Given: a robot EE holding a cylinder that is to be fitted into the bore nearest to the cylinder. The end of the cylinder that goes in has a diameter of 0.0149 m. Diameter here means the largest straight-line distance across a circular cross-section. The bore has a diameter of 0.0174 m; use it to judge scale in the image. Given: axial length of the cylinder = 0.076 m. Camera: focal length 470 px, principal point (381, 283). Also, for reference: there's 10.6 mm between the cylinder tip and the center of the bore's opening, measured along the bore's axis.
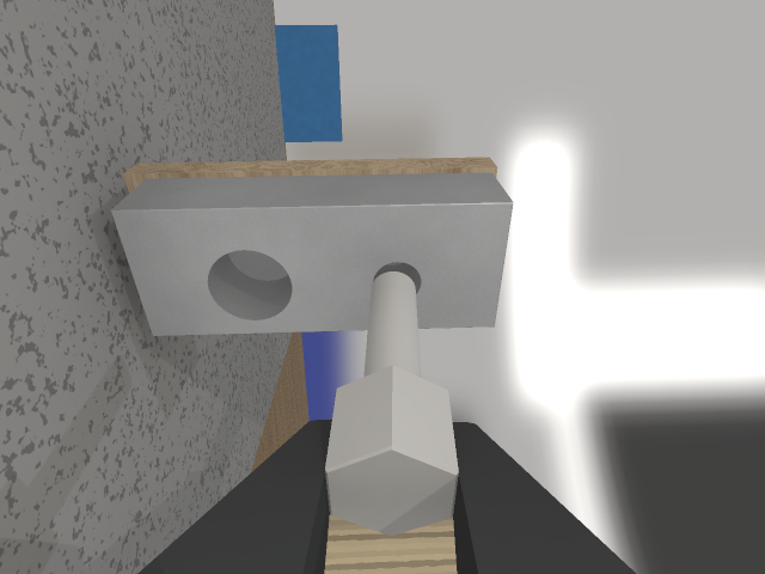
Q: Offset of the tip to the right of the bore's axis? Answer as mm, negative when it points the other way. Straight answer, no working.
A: -1.5

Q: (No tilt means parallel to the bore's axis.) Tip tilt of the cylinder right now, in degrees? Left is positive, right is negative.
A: -4°

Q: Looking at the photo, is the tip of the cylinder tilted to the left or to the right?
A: To the right.

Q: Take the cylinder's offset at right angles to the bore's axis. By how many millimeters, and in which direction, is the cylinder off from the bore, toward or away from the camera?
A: 5.2 mm toward the camera

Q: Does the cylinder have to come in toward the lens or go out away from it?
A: out
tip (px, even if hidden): (393, 287)
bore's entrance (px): (397, 283)
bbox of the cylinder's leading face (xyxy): [377, 273, 409, 300]
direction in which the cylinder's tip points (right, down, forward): [0.03, -0.54, 0.84]
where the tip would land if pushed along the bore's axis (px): (391, 271)
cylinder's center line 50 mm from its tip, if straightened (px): (405, 396)
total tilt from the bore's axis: 4°
